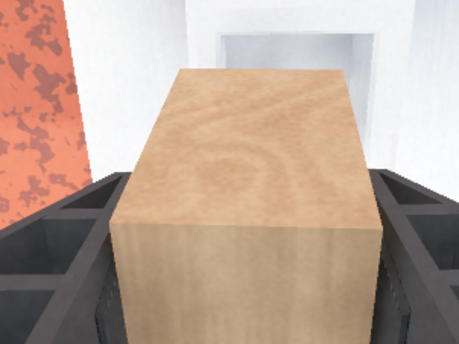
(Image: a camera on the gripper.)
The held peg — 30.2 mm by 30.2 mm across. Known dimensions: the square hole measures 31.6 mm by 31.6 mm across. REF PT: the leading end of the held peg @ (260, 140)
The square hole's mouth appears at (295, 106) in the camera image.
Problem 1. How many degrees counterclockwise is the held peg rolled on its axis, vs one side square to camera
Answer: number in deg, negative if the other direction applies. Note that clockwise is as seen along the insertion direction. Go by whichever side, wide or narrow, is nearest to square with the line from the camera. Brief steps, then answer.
Across its tip, its midline runs from (185, 139) to (337, 141)
Square to the camera, that would run from (185, 134) to (337, 146)
So it's rolled about 4° counterclockwise
Answer: 4

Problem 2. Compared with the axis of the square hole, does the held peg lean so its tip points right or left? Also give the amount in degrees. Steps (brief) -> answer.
Tip at (260, 140)
30 mm back along its center line: (253, 234)
If it were straight, that would be at (265, 233)
The difference has a component of 12.3 px left
At about 6.63 px/mm, that's 12.3 / 6.63 = 1.9 mm
Its tail end leans asin(1.9 / 30) = 4° that way, so its tip points right
Answer: Right, 4°
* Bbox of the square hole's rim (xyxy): [219, 34, 375, 170]
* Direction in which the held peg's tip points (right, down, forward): [0.06, -0.46, 0.89]
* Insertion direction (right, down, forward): [0.00, -0.46, 0.89]
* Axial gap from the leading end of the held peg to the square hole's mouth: 12.5 mm
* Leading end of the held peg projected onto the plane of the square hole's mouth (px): (259, 113)
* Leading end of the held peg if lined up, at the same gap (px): (300, 132)
